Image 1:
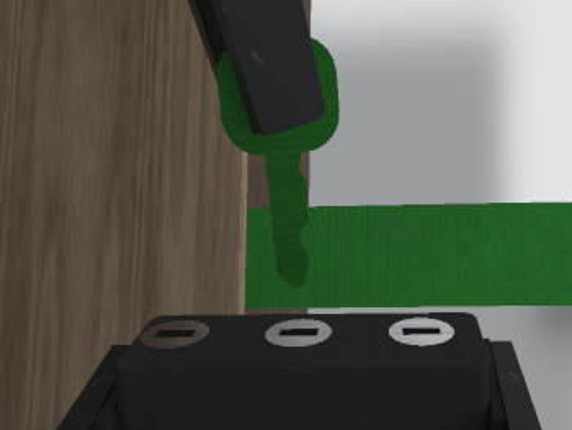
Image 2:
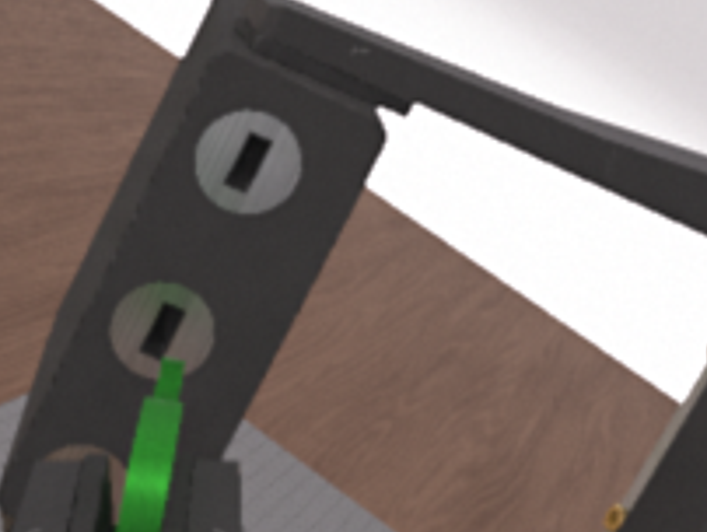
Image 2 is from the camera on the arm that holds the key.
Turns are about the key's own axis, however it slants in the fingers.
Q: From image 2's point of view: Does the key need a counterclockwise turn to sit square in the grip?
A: yes
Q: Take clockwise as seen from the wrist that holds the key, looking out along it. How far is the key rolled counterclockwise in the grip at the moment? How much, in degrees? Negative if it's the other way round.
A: -12
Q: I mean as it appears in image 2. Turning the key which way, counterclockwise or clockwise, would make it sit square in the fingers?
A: counterclockwise
